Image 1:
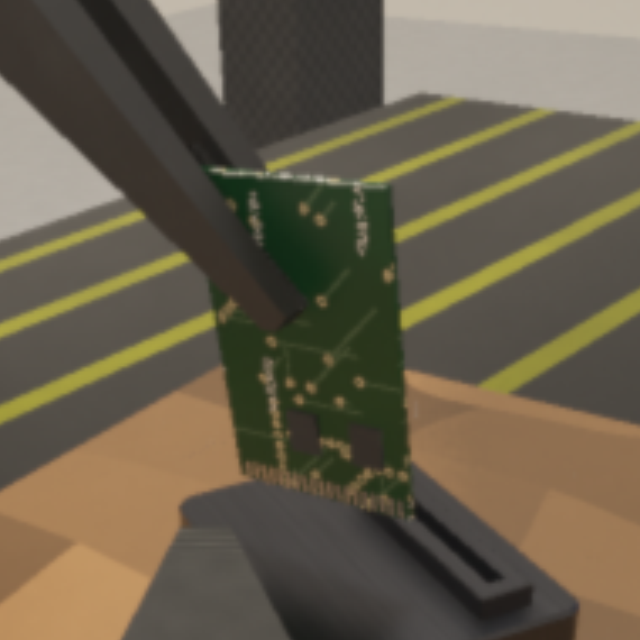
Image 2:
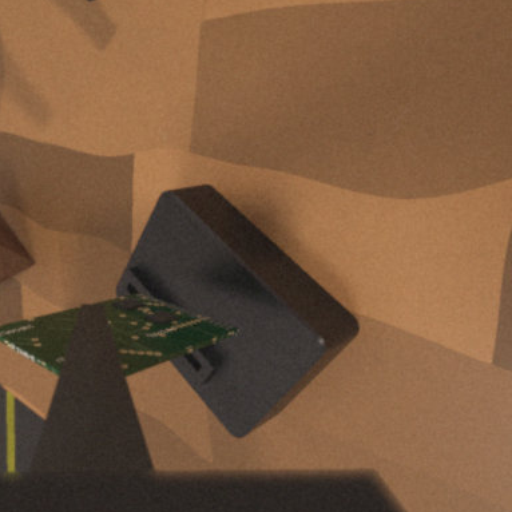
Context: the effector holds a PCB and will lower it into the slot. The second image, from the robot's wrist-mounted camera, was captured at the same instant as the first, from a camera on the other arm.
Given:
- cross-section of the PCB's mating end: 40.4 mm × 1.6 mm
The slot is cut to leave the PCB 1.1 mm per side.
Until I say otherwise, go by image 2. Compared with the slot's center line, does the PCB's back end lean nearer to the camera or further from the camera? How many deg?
5° nearer
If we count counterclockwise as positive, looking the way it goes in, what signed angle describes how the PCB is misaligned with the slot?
29°
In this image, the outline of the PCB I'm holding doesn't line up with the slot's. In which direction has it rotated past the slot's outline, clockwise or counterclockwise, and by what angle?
Counterclockwise, 29°.
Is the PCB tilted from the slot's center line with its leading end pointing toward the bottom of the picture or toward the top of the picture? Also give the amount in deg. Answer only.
3° down
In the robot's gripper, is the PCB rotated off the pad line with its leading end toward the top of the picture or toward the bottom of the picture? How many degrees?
5° down
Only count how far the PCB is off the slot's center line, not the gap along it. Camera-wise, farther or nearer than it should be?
Nearer
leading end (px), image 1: (324, 495)
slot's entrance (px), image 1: (438, 529)
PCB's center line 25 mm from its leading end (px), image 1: (309, 378)
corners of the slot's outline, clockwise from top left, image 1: (379, 486), (395, 481), (505, 578), (488, 584)
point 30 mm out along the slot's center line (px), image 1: (444, 388)
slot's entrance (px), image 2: (162, 325)
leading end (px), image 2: (185, 311)
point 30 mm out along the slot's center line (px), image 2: (99, 349)
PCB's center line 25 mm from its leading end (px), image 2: (132, 327)
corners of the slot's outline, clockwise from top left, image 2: (129, 281), (202, 365), (197, 372), (126, 288)
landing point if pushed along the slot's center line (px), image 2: (203, 304)
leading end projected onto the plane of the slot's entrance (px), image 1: (325, 534)
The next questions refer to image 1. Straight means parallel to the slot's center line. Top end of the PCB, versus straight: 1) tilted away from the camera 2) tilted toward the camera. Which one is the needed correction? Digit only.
1
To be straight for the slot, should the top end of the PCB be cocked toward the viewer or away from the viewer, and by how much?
Away from the viewer, 3°
